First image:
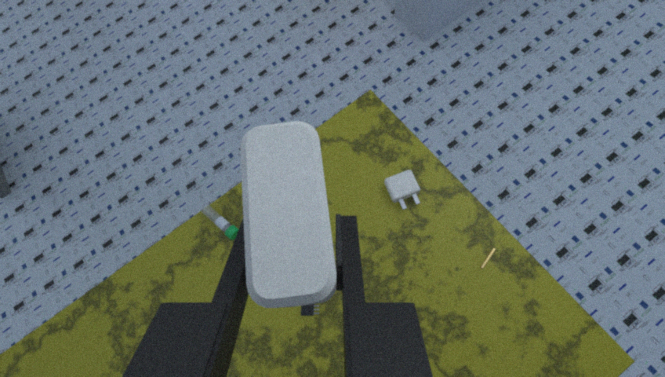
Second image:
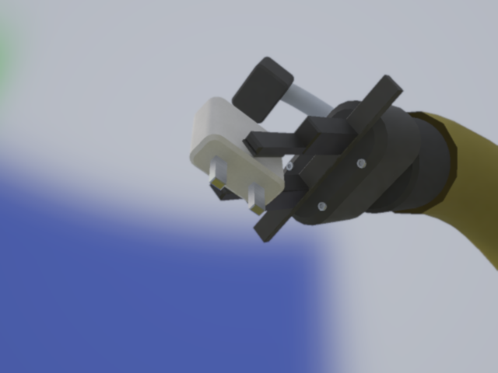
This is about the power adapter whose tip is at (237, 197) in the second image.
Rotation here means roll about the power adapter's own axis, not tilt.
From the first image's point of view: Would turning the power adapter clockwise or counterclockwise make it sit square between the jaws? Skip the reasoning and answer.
clockwise
